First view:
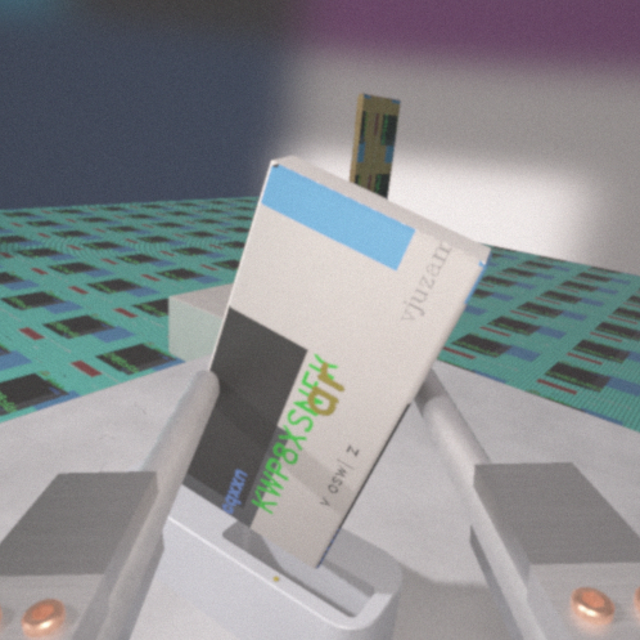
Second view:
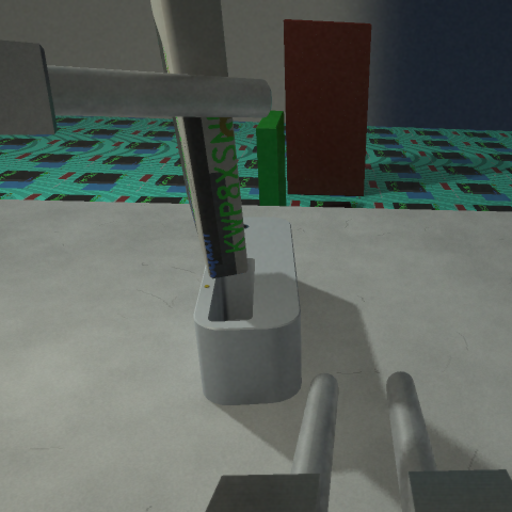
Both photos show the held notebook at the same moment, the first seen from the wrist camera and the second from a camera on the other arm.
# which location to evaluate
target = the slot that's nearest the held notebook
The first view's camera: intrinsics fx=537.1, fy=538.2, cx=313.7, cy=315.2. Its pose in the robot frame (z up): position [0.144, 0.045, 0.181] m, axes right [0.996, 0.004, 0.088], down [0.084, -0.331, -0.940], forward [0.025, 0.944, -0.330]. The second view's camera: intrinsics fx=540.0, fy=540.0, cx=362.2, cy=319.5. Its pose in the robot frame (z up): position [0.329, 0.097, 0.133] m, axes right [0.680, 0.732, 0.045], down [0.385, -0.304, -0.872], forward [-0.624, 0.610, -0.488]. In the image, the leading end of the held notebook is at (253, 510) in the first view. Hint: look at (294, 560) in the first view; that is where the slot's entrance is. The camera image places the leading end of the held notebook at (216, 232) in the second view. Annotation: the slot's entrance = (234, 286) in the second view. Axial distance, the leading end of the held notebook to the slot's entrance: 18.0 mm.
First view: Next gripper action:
Tilt the held notebook's top 14° left and 11° to the far side, pivoting on its tip. Roll it 13° clockwise, as seen from its top. Move the held notebook 0.016 m right and 0.003 m to the near side. Then guide it straight in.
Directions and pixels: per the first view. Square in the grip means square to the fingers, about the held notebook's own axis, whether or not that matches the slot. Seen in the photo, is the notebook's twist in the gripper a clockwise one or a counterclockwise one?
It's a clockwise twist.
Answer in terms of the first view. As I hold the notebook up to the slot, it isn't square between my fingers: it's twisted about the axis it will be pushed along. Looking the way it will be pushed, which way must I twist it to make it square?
Counterclockwise
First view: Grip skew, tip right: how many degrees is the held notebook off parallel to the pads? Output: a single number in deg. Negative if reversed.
-20
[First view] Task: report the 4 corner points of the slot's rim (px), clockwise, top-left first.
(218, 535), (247, 512), (377, 588), (354, 620)
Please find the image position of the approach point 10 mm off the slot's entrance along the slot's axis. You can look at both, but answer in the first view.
(296, 538)
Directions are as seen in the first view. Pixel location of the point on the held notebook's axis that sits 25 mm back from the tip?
(273, 462)
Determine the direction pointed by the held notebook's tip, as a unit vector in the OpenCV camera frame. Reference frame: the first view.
[-0.33, 0.81, 0.48]
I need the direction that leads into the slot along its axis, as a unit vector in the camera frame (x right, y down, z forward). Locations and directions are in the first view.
[-0.09, 0.94, 0.33]
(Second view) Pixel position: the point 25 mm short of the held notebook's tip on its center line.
(208, 180)
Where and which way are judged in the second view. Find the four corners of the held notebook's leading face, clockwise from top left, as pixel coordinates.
(189, 196), (219, 191), (246, 273), (212, 279)
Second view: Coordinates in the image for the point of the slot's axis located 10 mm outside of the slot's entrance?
(232, 263)
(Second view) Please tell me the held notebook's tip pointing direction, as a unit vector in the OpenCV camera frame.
[-0.08, 0.68, 0.73]
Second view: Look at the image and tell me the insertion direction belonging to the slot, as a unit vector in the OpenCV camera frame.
[-0.04, 0.87, 0.49]
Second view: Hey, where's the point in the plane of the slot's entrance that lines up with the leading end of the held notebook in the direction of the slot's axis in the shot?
(219, 271)
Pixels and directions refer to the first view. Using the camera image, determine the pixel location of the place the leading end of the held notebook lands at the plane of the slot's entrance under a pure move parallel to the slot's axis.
(250, 551)
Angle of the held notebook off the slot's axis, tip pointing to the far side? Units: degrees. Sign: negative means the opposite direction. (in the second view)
18
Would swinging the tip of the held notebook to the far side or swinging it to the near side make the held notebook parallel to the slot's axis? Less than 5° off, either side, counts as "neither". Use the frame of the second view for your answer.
Near side
